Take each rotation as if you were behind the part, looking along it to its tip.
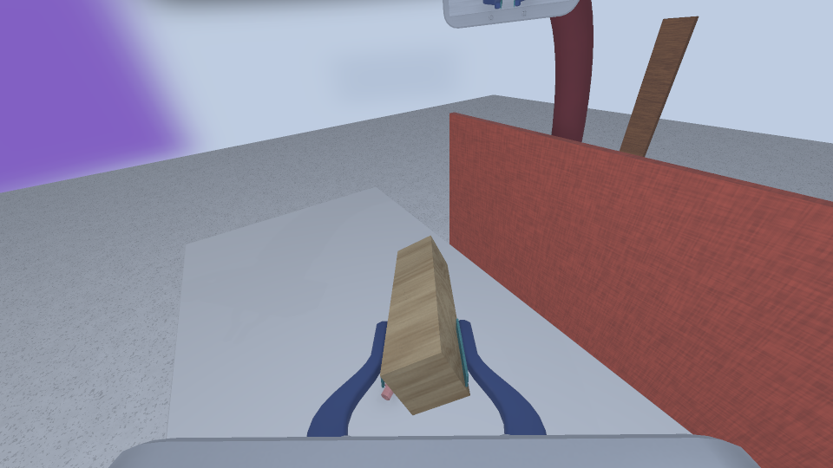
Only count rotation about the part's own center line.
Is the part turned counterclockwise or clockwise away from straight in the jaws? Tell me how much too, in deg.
counterclockwise, 26.9 degrees
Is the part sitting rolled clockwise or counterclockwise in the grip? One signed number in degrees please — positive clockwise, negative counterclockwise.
-26.9
